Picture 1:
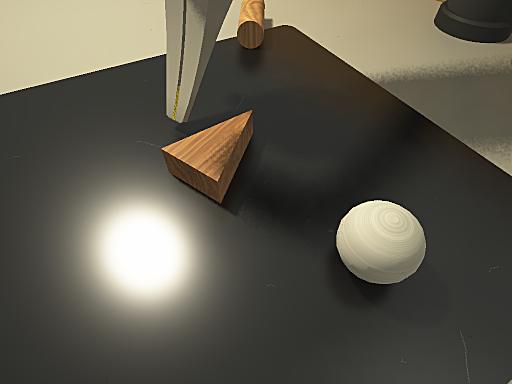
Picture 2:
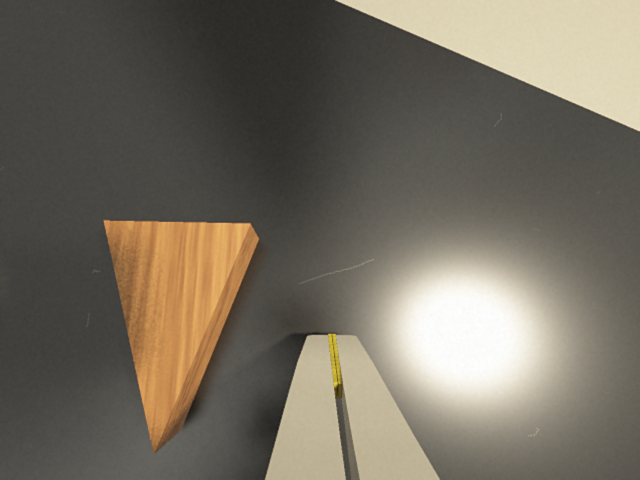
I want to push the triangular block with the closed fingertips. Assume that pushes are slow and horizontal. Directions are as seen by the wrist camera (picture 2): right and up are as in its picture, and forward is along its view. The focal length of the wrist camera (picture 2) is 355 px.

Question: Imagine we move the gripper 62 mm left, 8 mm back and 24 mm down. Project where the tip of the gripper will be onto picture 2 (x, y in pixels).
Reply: (154, 414)

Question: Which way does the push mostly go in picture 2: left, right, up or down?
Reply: left

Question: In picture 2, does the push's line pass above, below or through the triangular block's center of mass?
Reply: Below it

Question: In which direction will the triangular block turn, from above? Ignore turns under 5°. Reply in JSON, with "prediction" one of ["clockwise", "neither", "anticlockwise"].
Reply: {"prediction": "clockwise"}

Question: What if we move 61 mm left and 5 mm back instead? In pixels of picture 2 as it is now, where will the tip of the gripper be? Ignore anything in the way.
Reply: (159, 344)

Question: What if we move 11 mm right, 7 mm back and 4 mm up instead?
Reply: (362, 335)
